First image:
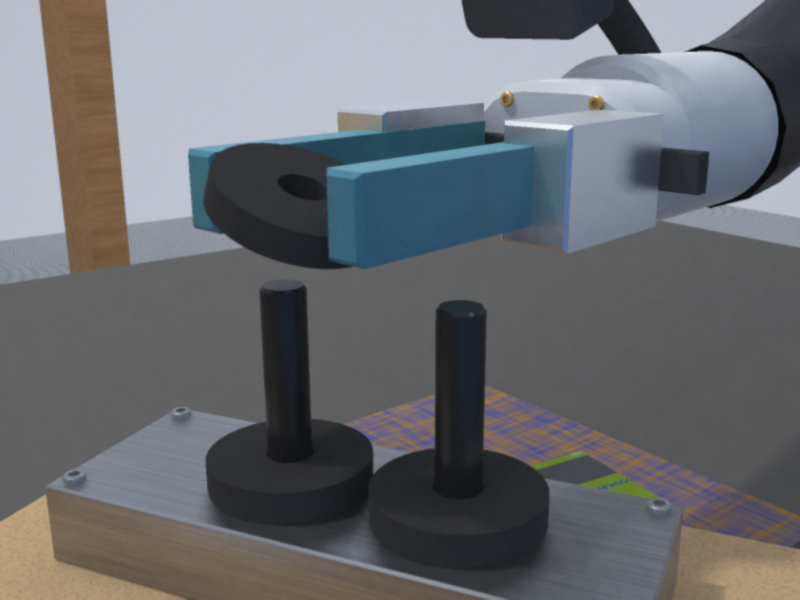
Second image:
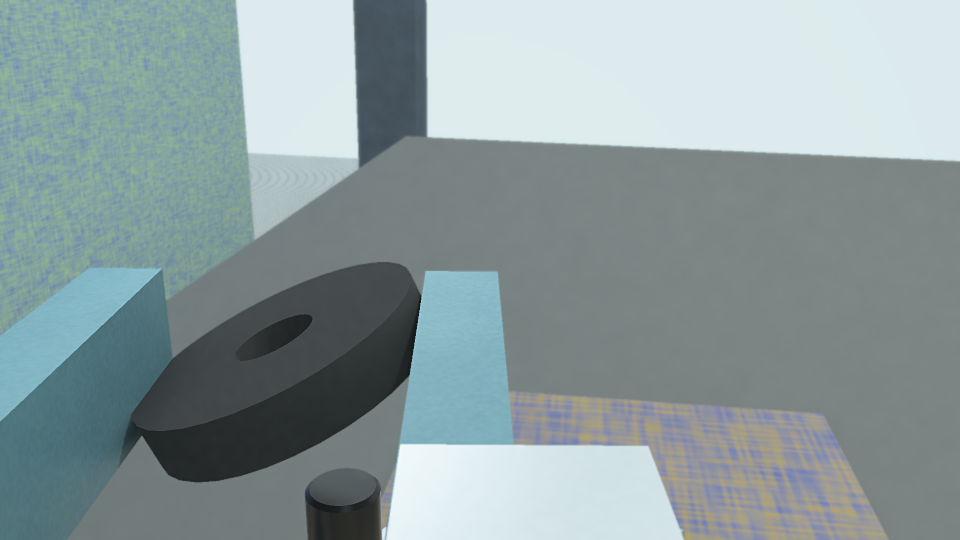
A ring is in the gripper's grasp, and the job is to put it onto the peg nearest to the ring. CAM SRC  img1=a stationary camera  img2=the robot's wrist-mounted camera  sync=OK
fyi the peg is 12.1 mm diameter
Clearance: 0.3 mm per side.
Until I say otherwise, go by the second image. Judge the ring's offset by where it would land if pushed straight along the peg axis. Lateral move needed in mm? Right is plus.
5.7 mm
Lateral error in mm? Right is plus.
-5.7 mm
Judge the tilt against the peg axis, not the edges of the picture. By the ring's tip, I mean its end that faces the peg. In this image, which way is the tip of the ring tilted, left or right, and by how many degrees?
Right, 23 degrees
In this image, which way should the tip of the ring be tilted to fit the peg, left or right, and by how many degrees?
Left, 23 degrees
